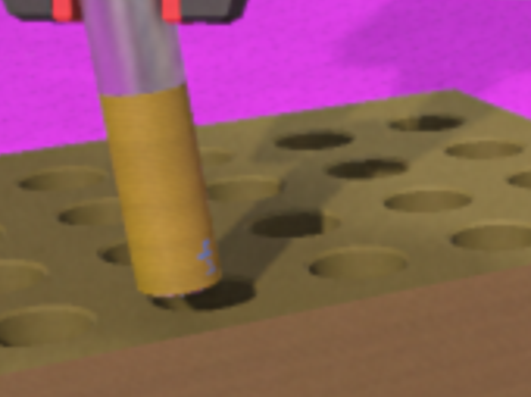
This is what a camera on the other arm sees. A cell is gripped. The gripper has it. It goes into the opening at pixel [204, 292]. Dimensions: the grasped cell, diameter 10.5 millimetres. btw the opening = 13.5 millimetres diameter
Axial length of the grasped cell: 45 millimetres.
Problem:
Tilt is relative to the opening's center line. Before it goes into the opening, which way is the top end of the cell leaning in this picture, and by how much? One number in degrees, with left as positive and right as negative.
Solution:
4°
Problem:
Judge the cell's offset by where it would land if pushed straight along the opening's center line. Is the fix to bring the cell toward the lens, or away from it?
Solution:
Away from the lens, 7.3 mm.
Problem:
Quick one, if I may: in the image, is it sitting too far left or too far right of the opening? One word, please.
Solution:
left
